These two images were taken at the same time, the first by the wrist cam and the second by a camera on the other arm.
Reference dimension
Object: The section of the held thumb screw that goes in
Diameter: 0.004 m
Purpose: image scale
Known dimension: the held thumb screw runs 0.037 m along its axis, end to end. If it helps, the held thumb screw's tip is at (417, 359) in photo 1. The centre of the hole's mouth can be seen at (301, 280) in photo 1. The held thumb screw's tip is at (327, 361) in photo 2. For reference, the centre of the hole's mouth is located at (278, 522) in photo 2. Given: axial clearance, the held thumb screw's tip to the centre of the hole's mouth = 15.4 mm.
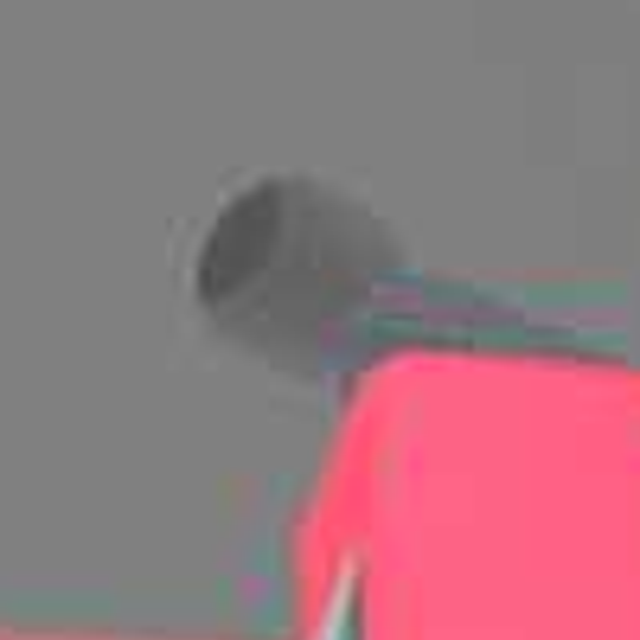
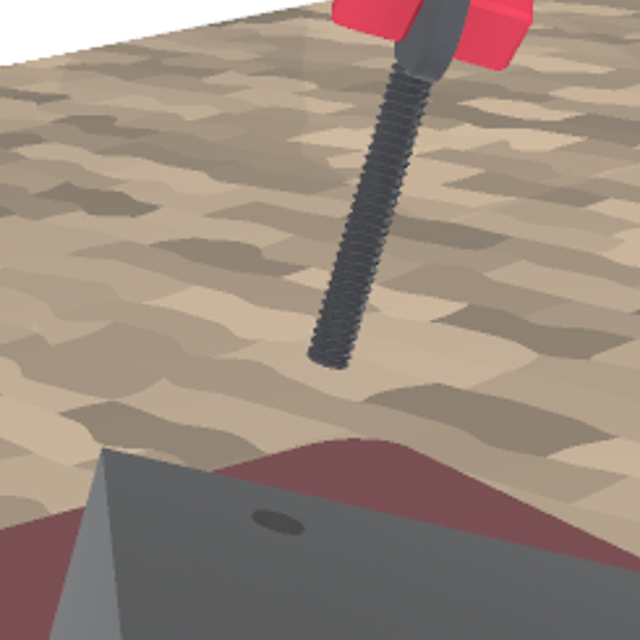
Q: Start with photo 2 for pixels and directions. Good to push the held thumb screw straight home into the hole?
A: Yes. It's lined up and straight, so slide it straight in.

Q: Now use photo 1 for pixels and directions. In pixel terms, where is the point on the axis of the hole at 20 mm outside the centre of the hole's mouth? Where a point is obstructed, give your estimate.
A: (459, 377)

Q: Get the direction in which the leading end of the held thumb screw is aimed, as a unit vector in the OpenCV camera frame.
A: [-0.13, -0.12, 0.98]

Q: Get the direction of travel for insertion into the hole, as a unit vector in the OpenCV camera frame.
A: [-0.13, -0.13, 0.98]

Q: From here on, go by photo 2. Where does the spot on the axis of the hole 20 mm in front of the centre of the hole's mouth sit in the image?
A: (342, 312)

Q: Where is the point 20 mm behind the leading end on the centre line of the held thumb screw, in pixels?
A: (392, 141)

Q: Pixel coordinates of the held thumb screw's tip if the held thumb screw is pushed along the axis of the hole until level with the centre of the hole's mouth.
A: (278, 521)

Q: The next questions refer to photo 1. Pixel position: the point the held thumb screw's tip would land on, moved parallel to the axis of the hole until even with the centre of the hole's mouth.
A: (299, 286)
